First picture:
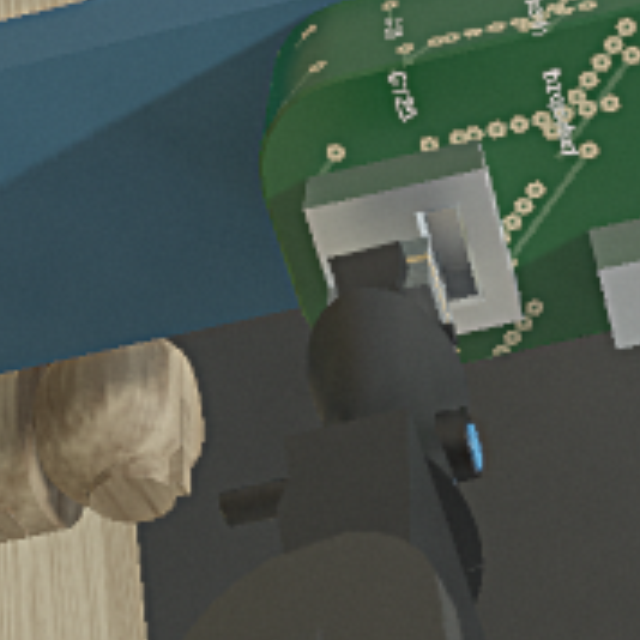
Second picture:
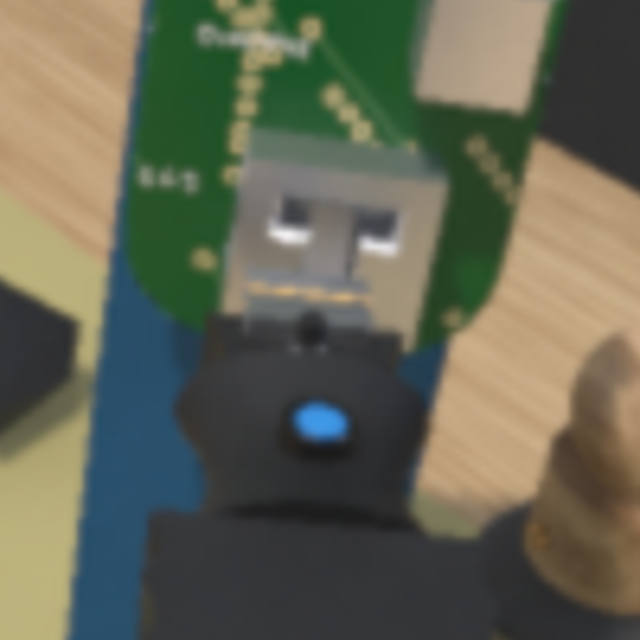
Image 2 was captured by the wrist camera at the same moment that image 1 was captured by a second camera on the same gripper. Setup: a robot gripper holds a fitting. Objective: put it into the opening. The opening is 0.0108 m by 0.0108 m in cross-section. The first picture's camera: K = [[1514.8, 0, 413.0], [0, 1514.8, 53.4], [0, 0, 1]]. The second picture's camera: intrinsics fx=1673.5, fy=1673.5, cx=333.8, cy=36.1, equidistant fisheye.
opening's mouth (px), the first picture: [415, 266]
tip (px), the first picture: [388, 292]
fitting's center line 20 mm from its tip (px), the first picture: [388, 423]
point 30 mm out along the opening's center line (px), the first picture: [422, 459]
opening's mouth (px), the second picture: [331, 259]
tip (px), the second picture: [299, 321]
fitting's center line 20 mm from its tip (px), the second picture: [305, 455]
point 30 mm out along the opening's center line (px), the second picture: [346, 451]
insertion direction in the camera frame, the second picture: [-0.04, -0.38, 0.93]
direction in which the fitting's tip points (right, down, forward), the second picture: [-0.04, -0.38, 0.93]
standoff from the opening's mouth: 8.1 mm
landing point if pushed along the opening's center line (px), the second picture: [297, 275]
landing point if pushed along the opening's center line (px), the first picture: [387, 247]
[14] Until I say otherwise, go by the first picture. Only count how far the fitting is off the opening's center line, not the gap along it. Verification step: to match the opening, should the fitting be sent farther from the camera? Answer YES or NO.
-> YES
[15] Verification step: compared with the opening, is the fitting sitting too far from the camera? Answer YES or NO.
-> NO
